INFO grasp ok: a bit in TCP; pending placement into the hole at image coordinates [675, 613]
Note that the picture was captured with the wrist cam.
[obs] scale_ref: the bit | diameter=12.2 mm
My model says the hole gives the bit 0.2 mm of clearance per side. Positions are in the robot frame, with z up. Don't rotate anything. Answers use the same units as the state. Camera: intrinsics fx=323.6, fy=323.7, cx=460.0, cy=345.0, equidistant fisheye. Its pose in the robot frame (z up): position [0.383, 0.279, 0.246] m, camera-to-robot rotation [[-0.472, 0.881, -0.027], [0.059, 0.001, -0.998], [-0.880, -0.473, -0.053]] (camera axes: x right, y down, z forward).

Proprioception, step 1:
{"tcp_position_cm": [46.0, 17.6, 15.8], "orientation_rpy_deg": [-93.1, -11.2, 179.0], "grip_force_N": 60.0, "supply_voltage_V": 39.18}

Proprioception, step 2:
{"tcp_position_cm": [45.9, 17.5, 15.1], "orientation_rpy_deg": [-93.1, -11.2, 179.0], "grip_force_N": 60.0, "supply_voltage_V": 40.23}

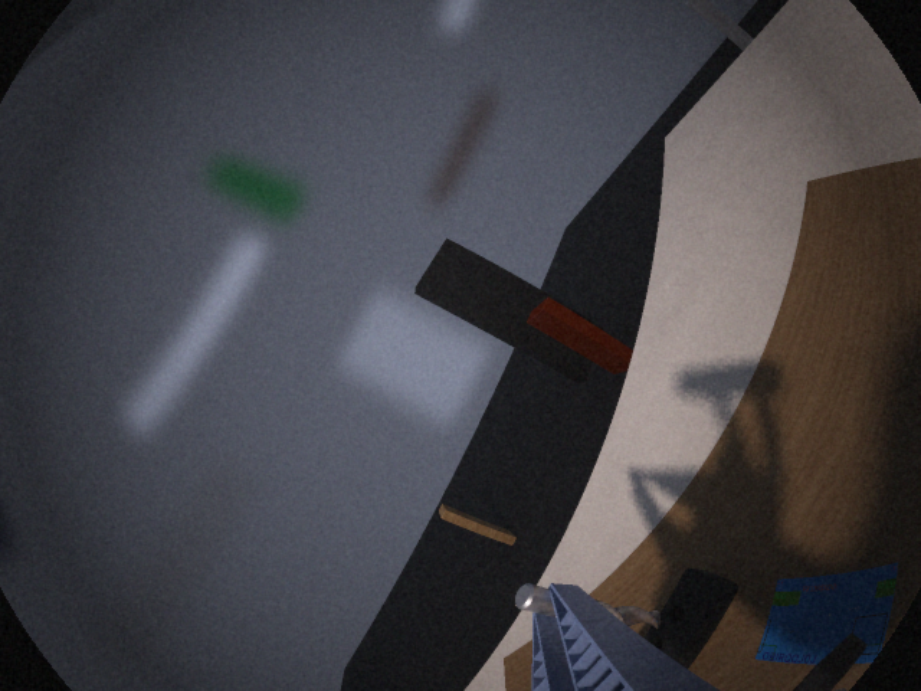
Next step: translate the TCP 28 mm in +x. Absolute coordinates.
[48.7, 17.5, 15.1]
